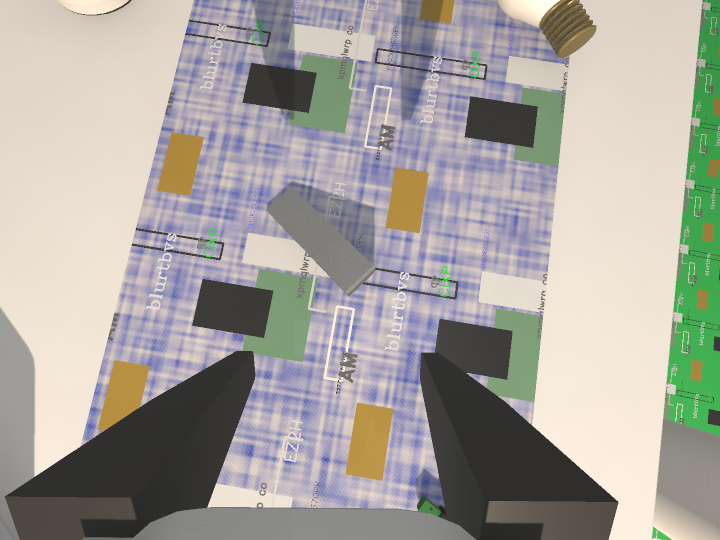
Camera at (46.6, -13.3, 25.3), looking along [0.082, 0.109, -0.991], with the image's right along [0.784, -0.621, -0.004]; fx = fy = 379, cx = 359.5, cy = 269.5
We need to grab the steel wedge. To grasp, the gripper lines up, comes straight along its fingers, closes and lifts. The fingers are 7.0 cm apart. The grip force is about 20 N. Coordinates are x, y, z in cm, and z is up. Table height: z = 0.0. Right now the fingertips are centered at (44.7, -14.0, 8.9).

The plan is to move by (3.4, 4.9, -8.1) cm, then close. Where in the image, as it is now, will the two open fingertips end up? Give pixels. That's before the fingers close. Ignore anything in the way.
(286, 257) and (393, 258)

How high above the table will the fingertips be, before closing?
0.9 cm

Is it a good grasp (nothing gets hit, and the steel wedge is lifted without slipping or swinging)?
Yes
